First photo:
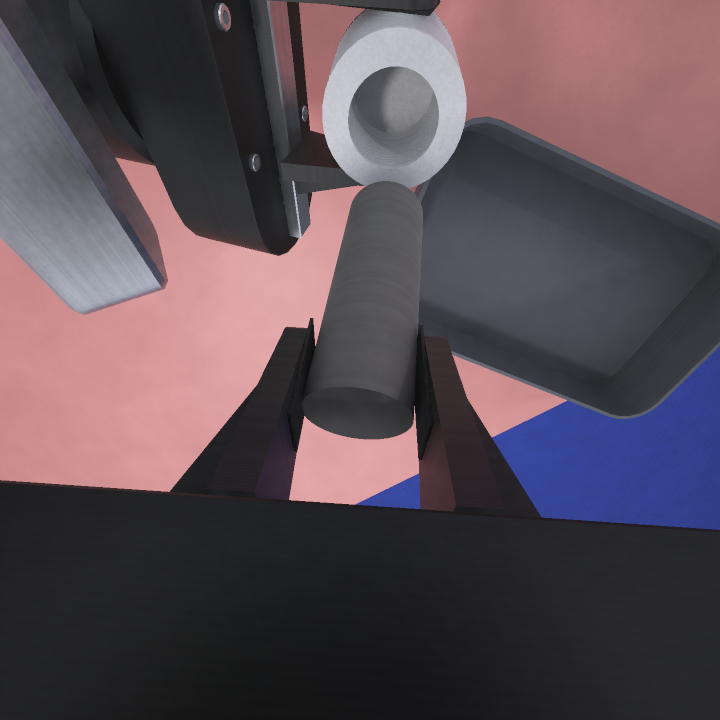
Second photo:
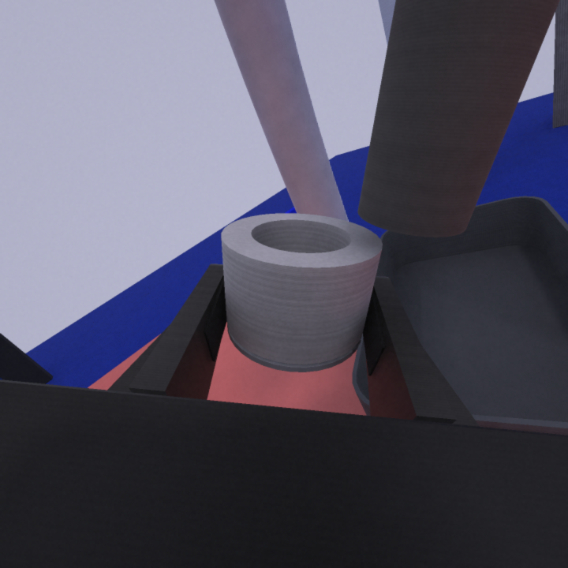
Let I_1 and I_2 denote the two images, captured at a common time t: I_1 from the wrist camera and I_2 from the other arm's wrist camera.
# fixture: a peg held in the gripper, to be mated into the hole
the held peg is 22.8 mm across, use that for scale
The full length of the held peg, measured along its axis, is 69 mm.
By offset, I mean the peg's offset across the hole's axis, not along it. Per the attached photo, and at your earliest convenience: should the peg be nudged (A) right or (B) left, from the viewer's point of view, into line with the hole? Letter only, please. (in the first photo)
A
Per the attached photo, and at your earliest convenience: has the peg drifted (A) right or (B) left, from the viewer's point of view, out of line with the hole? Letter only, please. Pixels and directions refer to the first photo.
B
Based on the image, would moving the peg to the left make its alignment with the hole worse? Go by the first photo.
Yes
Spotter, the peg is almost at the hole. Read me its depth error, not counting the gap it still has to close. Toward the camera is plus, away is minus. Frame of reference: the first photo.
-23.9 mm
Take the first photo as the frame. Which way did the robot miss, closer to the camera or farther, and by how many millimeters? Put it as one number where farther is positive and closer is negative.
+23.9 mm
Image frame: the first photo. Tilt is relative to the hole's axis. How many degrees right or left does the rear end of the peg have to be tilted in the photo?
3.9° right.
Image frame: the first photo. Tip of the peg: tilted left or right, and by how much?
Right by 3.9°
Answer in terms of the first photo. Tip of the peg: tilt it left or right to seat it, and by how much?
Left by 3.9°
